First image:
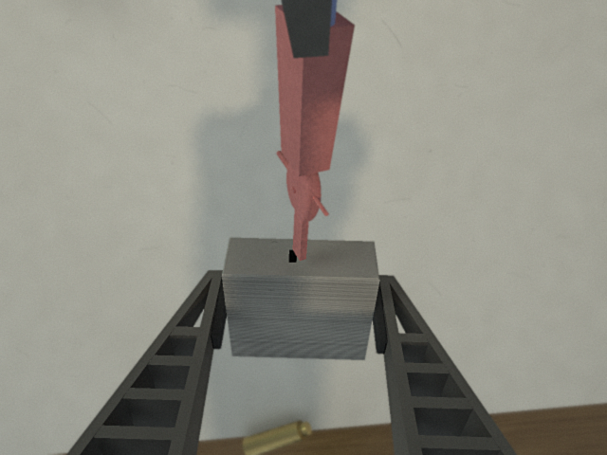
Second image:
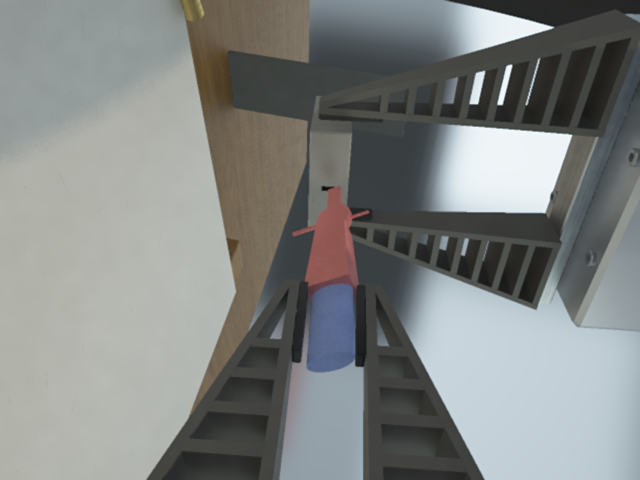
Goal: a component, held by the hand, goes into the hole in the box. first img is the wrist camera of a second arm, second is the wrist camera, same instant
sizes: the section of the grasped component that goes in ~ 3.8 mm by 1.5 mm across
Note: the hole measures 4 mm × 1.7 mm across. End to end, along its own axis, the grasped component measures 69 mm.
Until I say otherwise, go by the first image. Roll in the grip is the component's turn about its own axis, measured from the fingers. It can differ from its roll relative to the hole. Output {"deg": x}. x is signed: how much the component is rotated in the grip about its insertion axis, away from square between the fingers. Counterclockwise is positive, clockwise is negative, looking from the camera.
{"deg": 25}
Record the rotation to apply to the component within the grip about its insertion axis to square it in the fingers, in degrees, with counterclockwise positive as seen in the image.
-25°
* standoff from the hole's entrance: 0.27 cm
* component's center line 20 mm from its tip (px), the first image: (303, 177)
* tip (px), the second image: (334, 189)
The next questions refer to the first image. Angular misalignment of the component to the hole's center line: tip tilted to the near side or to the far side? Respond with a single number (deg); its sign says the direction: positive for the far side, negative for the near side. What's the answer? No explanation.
1
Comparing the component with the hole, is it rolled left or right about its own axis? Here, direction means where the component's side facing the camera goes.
right
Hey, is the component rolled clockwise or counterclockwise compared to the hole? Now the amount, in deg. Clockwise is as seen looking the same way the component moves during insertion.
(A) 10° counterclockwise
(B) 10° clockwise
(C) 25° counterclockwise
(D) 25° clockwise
C
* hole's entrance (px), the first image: (292, 256)
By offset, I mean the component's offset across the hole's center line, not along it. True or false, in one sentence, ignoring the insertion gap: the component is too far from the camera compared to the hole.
False, it is not too far from the camera.
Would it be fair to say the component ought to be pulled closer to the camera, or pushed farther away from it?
pushed
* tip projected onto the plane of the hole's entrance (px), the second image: (335, 185)
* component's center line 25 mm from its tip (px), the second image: (333, 235)
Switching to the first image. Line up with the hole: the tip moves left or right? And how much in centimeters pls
0.14 cm left
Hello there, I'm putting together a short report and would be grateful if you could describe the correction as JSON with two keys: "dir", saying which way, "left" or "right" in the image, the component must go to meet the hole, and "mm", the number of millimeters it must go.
{"dir": "left", "mm": 1.4}
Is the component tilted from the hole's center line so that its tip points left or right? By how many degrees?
1° left
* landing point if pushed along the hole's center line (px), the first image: (299, 263)
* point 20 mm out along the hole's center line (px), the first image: (293, 180)
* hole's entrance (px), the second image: (327, 188)
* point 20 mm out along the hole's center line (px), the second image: (324, 225)
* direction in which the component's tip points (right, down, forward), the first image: [-0.04, 0.73, 0.68]
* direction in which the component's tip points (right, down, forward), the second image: [0.05, -0.57, 0.82]
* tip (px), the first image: (299, 254)
